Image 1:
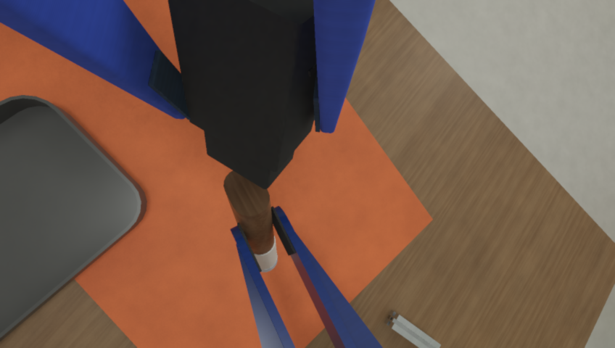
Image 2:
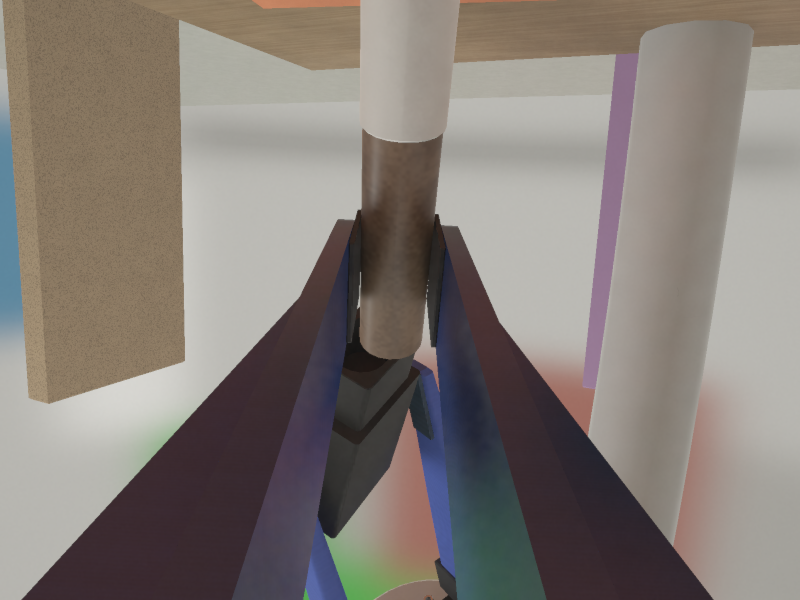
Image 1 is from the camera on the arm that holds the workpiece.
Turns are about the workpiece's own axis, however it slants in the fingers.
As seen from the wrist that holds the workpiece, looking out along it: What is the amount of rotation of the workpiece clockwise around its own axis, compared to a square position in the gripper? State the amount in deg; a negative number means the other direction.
23
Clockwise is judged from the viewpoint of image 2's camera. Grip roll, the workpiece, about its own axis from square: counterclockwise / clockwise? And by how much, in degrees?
Counterclockwise, 23°
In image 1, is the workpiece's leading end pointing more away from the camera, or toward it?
Away
